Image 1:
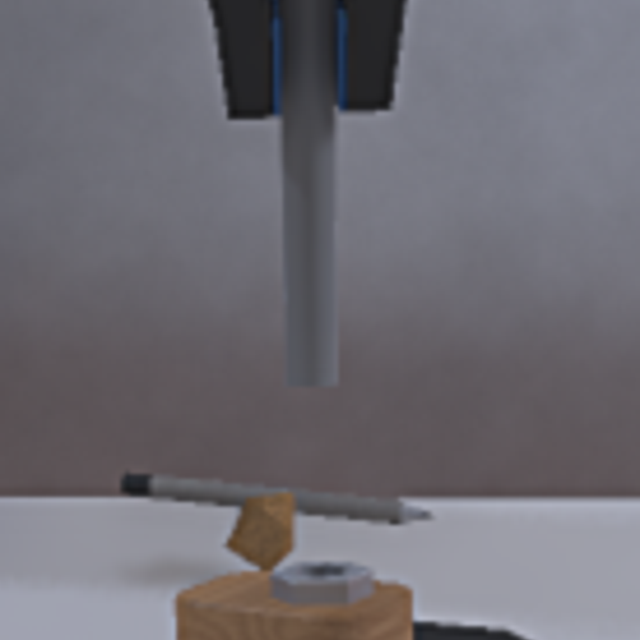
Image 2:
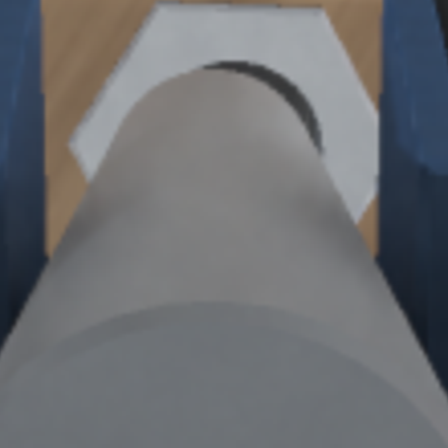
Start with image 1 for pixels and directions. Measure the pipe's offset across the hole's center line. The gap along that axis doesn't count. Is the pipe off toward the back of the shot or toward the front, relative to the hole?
Toward the back

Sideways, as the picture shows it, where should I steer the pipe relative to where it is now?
Further right
